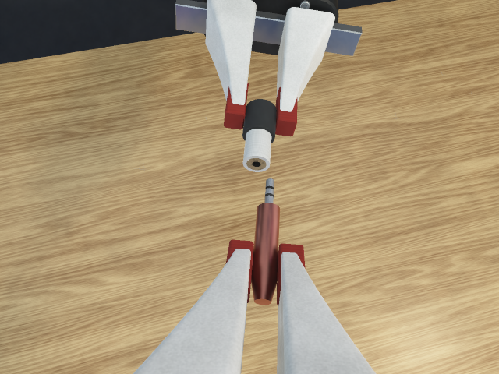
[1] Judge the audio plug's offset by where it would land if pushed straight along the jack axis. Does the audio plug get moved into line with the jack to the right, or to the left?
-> left

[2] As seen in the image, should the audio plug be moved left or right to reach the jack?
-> Left

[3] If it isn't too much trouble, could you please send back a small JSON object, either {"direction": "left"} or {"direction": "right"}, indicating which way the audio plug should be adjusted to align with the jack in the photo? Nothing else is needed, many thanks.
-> {"direction": "left"}
